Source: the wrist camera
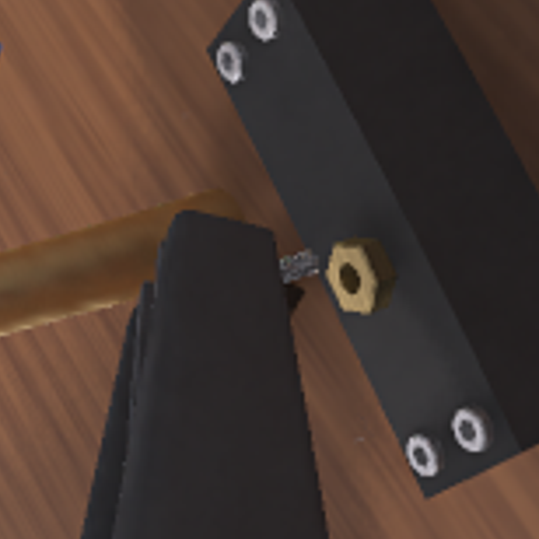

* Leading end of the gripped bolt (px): (311, 261)
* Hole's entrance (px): (349, 278)
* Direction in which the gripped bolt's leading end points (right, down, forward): [0.84, -0.26, 0.48]
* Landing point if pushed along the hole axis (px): (366, 244)
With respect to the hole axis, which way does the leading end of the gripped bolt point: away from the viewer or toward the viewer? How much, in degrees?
Can't tell exactly from this view: probably between 9° toward and 33° away. I'd look again from closer, or from another side.
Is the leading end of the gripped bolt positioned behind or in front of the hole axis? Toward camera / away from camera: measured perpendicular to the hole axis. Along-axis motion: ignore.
In front
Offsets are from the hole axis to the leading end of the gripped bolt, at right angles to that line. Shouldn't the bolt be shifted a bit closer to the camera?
No
